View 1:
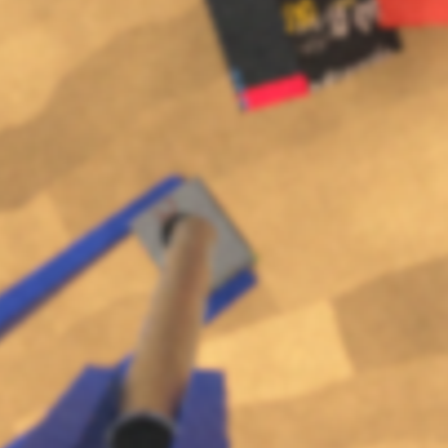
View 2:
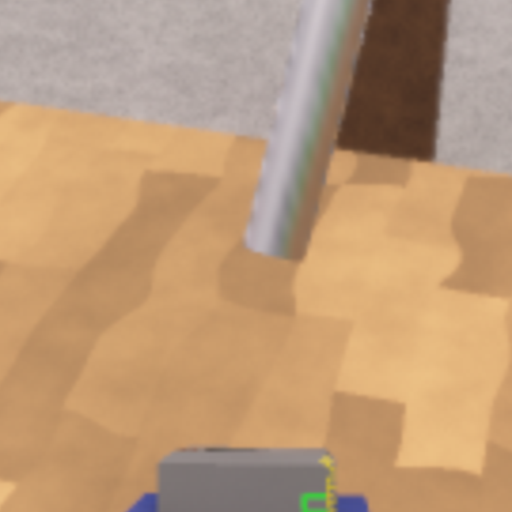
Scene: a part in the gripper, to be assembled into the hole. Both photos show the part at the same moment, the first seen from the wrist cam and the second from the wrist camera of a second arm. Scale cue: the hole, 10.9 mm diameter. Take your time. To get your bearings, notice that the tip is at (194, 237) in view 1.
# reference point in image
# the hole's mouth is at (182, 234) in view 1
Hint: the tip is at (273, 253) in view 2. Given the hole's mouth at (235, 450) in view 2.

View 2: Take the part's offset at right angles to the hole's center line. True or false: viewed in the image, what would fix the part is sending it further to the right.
False
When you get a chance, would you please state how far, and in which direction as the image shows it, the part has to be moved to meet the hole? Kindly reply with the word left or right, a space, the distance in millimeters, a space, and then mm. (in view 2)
left 5.6 mm
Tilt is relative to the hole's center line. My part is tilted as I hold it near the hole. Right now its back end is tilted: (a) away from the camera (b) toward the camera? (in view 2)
b
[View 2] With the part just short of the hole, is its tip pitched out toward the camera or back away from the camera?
Back away from the camera
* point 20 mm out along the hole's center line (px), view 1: (180, 223)
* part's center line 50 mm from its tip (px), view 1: (179, 297)
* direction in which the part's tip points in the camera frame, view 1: [0.01, -0.27, 0.96]
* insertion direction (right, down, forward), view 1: [-0.03, 0.07, 1.00]
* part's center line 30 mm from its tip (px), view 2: (323, 52)
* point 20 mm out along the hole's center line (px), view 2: (236, 320)
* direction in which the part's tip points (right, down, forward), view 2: [-0.26, 0.93, 0.25]
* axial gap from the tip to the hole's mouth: 30.4 mm
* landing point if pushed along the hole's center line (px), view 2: (271, 450)
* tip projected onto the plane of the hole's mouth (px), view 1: (196, 252)
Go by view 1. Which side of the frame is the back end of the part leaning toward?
Left
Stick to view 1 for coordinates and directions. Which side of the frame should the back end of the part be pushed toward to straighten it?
Right
